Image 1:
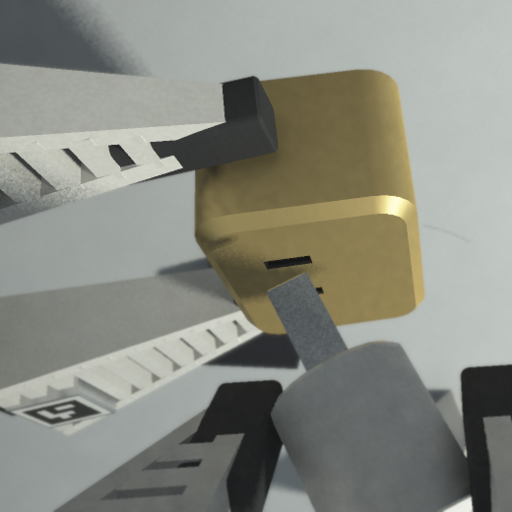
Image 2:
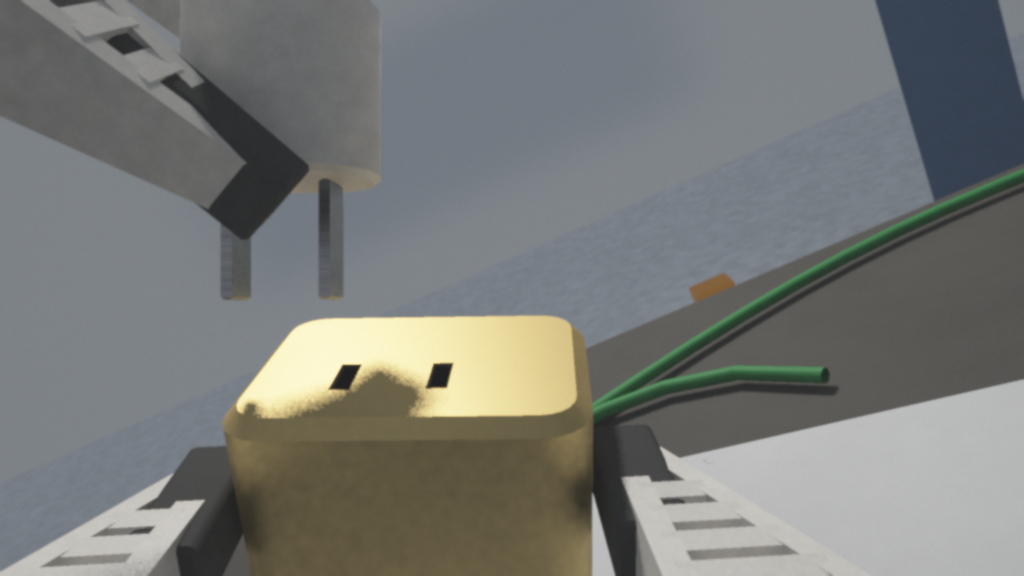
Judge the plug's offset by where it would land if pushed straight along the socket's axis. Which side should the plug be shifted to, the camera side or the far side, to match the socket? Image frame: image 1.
The far side, 14.1 mm.
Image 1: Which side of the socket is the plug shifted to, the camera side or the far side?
The camera side, 14.1 mm.
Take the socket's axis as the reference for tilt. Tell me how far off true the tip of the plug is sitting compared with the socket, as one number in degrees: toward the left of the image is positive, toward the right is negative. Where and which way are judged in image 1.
21.3°
